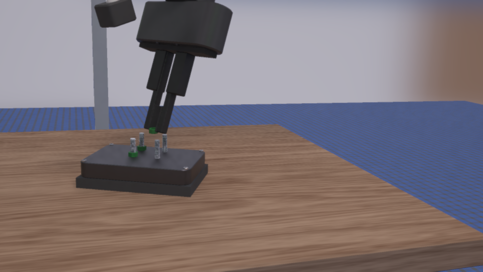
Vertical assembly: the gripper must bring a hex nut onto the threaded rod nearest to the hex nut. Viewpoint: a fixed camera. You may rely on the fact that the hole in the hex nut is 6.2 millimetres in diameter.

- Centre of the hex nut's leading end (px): (153, 132)
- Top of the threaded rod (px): (157, 140)
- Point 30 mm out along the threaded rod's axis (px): (157, 114)
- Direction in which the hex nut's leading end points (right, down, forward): [-0.01, 0.96, 0.28]
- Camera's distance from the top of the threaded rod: 58.9 cm
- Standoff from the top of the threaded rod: 8.9 mm
